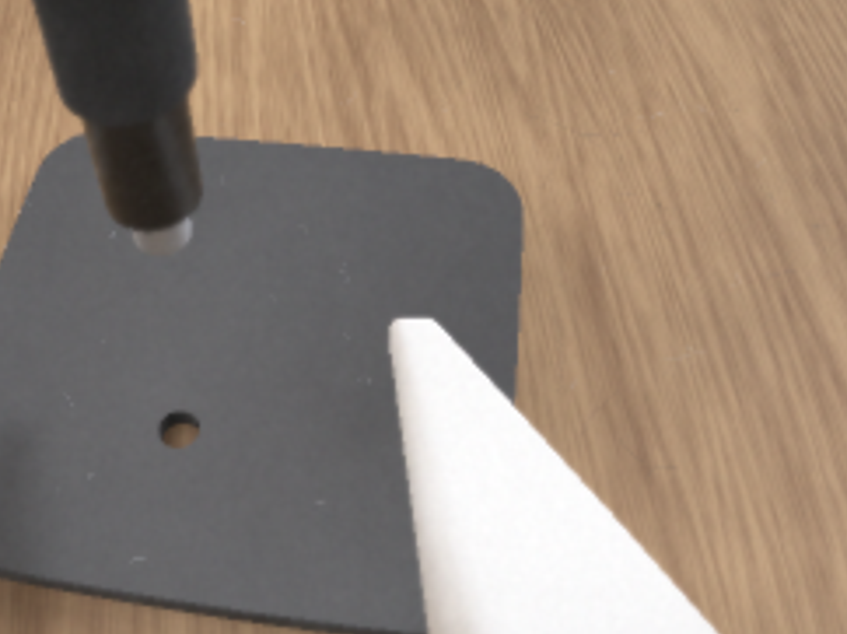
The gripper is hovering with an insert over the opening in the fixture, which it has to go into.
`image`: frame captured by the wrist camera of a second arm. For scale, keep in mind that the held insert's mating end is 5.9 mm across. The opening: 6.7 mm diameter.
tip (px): (162, 234)
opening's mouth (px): (178, 429)
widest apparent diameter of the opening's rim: 42 px
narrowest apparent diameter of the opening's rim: 36 px
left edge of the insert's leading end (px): (134, 241)
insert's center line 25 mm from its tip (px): (122, 52)
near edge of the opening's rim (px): (183, 447)
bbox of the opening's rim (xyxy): [157, 411, 199, 448]
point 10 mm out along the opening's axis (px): (168, 398)
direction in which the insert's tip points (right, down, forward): [0.02, 0.55, 0.83]
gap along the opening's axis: 63 mm
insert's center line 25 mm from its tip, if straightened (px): (119, 45)
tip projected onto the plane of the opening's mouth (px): (228, 496)
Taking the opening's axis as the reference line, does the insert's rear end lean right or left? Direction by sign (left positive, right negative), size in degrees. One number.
0
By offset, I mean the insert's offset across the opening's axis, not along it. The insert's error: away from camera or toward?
Toward the camera.
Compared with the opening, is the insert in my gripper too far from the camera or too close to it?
It's too close to the camera.
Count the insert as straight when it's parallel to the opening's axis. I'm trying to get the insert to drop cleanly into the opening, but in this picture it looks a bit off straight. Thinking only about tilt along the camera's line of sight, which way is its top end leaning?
Toward the camera
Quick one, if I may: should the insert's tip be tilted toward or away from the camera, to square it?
Toward
